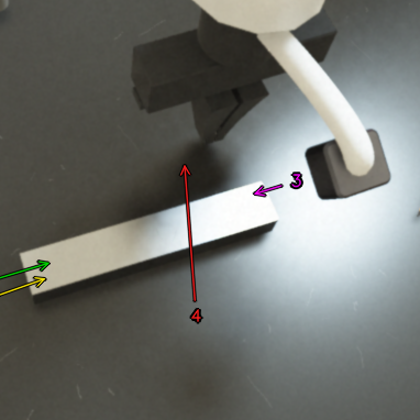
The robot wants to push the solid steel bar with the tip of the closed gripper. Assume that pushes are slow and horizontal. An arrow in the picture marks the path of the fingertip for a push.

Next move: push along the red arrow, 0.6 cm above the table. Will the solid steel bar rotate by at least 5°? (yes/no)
yes
